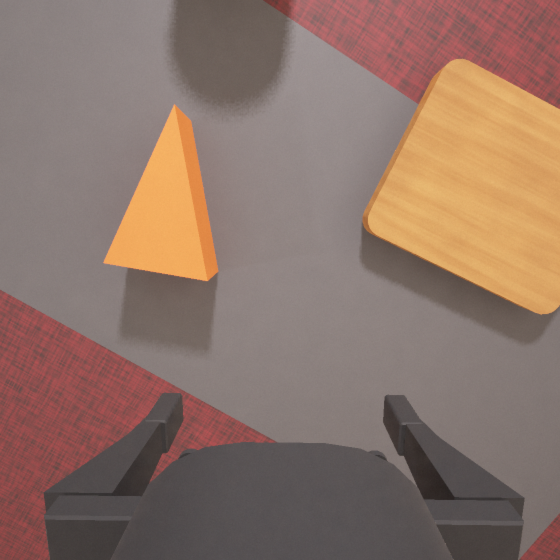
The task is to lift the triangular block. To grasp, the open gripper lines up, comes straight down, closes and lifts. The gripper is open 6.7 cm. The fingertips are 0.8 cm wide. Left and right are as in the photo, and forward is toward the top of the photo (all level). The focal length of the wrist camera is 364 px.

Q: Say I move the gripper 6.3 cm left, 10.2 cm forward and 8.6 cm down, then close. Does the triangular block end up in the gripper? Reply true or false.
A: true

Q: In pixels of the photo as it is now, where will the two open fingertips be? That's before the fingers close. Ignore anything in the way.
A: (96, 137) and (225, 138)
